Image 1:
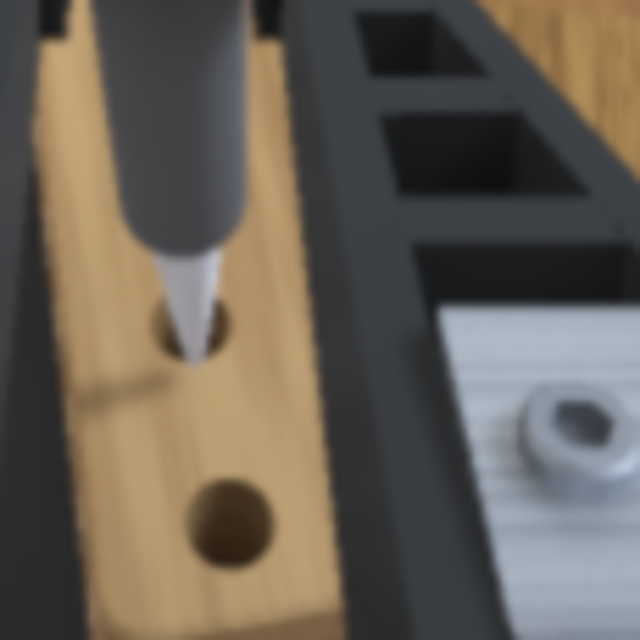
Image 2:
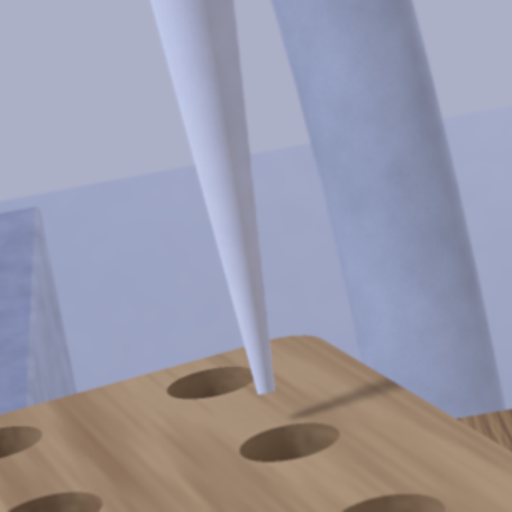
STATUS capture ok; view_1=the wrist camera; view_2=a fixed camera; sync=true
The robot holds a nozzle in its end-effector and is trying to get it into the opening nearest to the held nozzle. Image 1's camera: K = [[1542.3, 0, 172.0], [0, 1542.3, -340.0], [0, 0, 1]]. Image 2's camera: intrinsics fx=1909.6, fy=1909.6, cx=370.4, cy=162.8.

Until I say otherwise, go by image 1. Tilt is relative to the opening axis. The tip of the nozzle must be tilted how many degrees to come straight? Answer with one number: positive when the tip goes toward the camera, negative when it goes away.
+13°

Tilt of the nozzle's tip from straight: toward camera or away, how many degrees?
Away, 13°

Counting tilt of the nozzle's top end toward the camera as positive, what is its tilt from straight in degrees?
13°

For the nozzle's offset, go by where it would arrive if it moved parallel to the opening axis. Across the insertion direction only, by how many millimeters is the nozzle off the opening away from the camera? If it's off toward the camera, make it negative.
-7.8 mm

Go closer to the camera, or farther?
Farther.
